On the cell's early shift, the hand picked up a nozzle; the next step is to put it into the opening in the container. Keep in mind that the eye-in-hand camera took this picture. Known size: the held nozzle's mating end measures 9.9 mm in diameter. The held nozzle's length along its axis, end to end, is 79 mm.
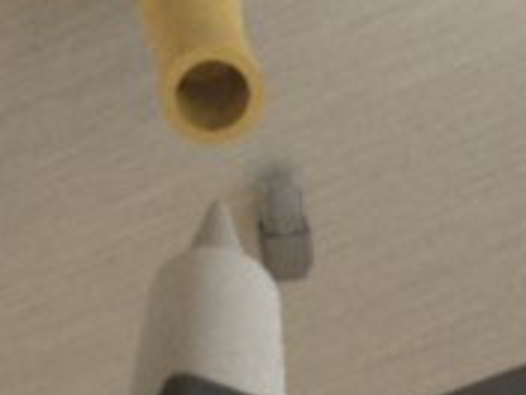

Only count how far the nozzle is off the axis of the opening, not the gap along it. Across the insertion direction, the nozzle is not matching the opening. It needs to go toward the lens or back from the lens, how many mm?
Toward the lens, 5.1 mm.
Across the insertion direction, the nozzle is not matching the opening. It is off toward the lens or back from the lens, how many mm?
Back from the lens, 5.1 mm.
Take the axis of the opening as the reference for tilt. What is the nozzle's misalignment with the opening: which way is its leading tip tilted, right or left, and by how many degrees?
Right, 7 degrees
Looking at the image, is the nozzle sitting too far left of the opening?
Yes
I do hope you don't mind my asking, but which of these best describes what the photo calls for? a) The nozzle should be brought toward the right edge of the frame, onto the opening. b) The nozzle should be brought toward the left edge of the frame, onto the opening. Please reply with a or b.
a
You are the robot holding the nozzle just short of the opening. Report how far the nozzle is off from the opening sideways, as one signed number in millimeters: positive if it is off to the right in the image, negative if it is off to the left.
-2.9 mm
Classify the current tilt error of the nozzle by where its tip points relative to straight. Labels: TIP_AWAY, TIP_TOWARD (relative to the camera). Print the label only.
TIP_AWAY
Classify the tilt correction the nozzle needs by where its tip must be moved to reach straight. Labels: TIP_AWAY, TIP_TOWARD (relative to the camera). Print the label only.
TIP_TOWARD
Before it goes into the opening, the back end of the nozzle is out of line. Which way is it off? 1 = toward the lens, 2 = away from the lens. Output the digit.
1
